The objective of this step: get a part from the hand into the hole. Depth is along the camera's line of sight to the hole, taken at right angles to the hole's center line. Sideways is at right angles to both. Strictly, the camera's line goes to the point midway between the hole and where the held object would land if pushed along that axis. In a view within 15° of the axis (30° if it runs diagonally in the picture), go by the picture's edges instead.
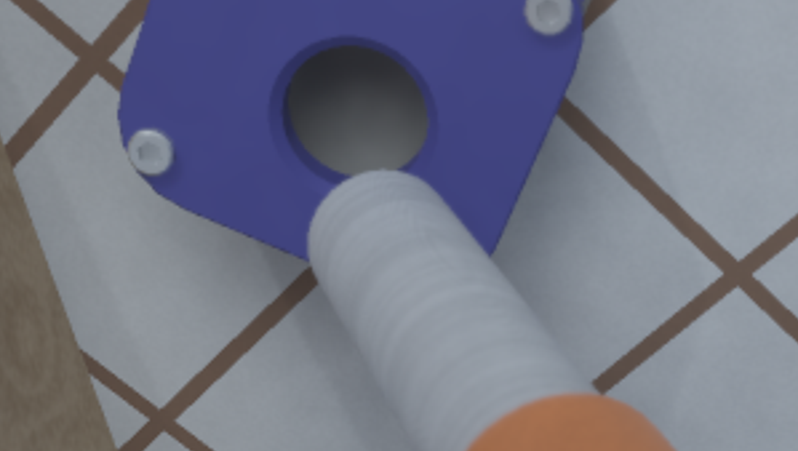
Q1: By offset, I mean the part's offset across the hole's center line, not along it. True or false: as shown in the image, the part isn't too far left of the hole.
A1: True
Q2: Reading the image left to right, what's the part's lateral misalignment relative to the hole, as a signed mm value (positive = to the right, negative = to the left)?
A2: +7.4 mm
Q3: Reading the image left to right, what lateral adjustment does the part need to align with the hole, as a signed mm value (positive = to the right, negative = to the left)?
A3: -7.4 mm
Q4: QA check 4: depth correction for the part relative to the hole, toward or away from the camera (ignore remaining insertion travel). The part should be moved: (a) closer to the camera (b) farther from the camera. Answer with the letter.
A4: a
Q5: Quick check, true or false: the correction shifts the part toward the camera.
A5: True
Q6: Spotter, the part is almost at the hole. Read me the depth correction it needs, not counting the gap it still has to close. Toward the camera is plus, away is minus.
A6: +7.4 mm
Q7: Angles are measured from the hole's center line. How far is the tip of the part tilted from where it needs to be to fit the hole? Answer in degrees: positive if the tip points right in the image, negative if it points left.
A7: -18°
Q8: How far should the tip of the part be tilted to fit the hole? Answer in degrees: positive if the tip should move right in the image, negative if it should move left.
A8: +18°
